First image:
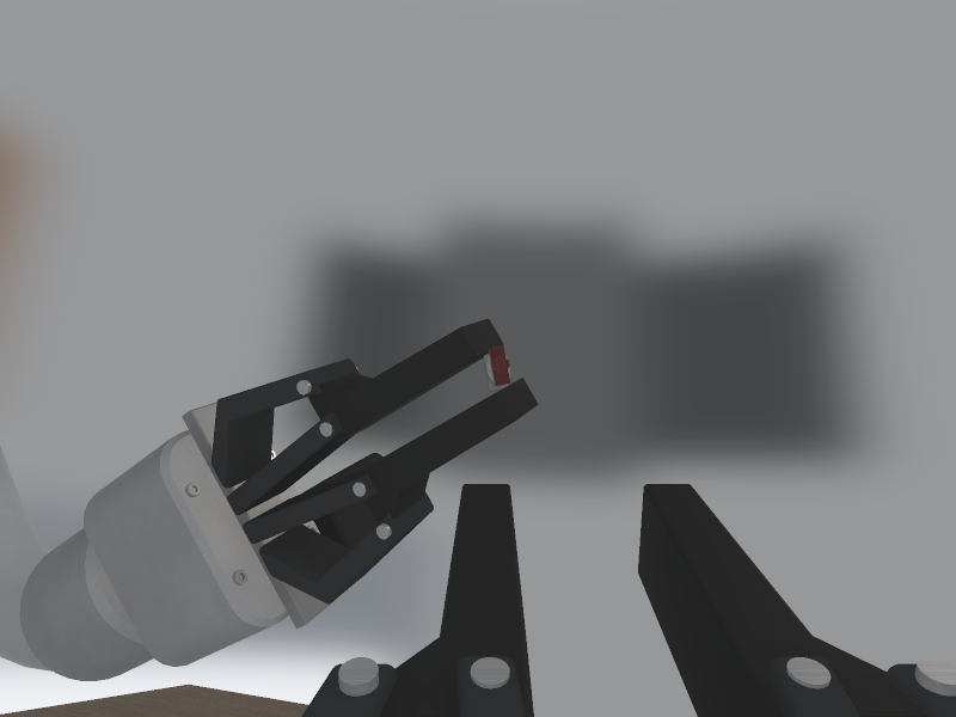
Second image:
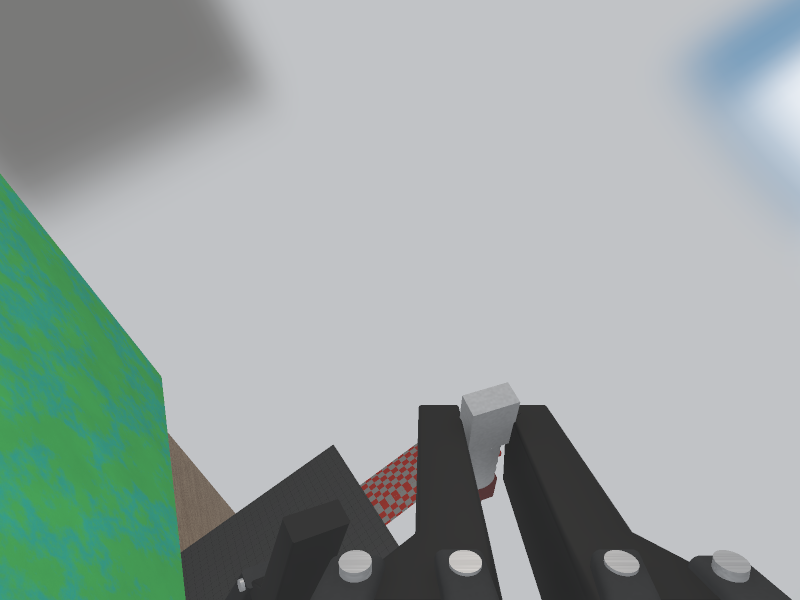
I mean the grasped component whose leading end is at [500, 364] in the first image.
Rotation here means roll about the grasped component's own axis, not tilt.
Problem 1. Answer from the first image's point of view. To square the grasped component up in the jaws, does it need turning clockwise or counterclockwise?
counterclockwise
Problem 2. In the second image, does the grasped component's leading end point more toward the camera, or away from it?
away
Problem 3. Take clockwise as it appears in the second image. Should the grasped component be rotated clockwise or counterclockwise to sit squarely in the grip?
clockwise
